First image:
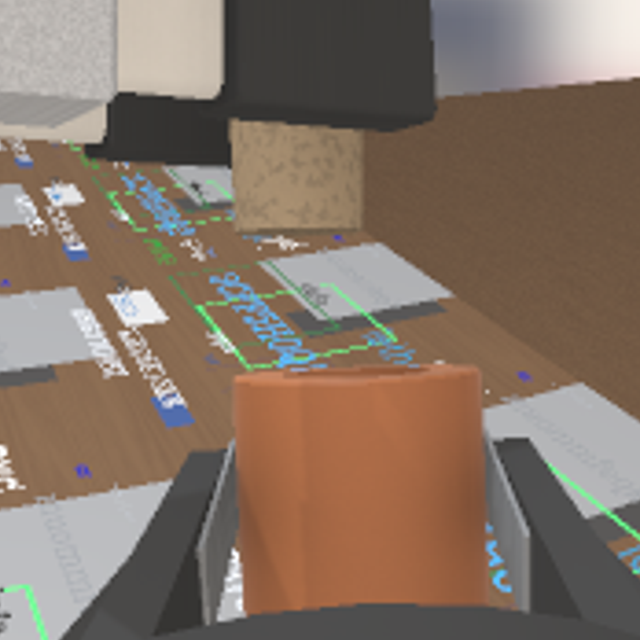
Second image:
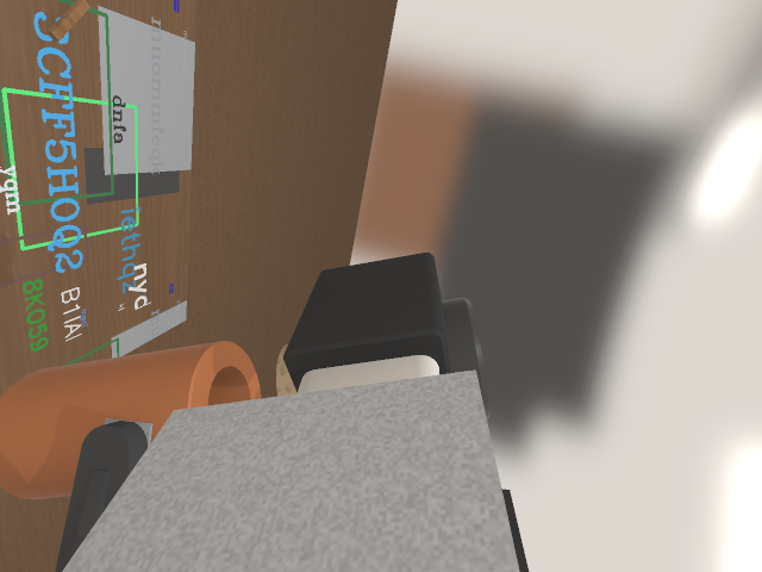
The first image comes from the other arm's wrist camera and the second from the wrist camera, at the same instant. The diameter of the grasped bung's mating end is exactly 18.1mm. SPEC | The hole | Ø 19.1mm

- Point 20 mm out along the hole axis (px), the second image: (312, 396)
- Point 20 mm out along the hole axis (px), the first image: (350, 216)
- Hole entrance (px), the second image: (231, 406)
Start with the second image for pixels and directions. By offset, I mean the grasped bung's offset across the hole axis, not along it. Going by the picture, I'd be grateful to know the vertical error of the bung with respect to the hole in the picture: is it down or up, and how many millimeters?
Up, 3.4 mm
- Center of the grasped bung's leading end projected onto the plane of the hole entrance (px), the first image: (303, 372)
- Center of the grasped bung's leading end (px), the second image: (292, 382)
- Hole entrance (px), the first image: (356, 372)
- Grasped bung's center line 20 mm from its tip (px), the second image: (383, 370)
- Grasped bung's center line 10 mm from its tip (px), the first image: (297, 157)
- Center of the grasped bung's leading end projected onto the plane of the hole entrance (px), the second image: (213, 393)
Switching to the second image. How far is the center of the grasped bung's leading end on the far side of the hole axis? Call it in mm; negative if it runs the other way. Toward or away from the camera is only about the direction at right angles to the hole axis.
-7.2
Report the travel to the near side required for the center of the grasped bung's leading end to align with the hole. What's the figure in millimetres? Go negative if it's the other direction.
-7.2
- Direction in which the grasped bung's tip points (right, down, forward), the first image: [0.03, 0.98, -0.21]
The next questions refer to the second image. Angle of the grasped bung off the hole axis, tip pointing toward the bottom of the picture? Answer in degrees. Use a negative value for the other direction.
0
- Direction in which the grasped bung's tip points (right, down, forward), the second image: [-0.98, 0.15, 0.11]
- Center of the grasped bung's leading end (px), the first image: (298, 232)
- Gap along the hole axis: 18.5 mm
